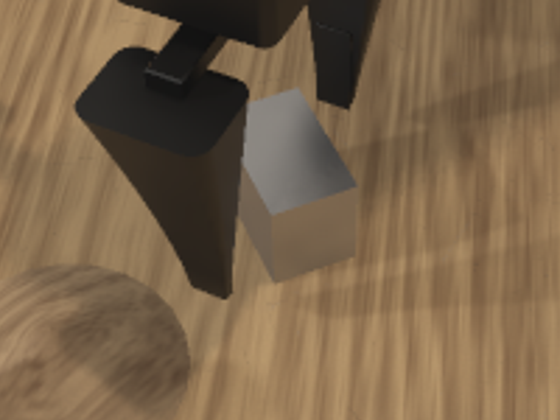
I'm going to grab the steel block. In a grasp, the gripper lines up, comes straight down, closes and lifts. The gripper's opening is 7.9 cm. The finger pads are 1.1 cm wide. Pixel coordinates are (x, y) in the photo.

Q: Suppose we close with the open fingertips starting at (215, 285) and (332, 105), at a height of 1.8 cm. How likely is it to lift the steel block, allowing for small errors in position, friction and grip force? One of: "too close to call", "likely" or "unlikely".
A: likely
